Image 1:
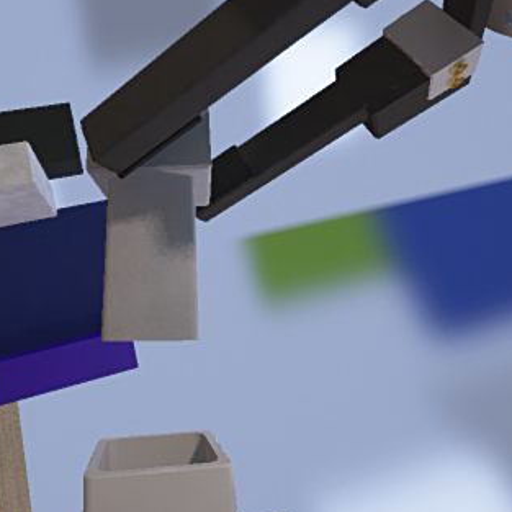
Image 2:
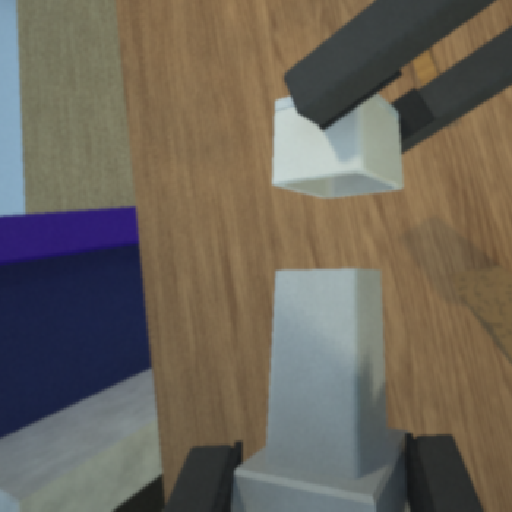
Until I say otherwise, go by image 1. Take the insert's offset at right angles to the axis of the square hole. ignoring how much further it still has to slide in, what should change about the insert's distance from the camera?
make it closer
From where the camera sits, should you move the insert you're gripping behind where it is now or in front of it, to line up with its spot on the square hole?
In front
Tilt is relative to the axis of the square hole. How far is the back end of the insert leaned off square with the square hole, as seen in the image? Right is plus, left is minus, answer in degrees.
3°
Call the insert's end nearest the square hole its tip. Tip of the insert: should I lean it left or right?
Right.
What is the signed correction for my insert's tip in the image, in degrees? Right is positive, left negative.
3°
